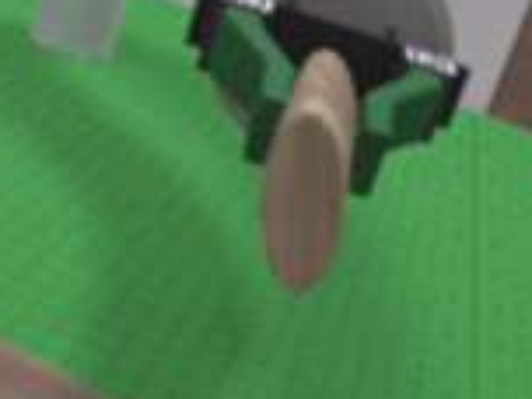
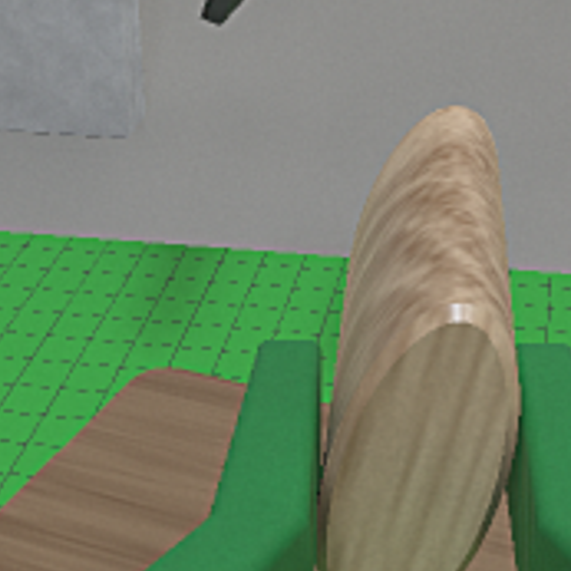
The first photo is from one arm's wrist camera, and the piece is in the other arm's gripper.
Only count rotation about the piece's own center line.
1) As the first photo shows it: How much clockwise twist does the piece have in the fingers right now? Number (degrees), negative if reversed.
-14
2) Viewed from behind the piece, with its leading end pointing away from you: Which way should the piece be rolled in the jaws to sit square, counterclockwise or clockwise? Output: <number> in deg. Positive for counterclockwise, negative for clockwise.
14
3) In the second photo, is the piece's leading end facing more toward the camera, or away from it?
Away
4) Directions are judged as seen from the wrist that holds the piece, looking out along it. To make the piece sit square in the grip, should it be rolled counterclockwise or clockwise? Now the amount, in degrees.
14 deg counterclockwise
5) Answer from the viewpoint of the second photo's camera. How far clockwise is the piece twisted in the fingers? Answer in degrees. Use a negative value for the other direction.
14
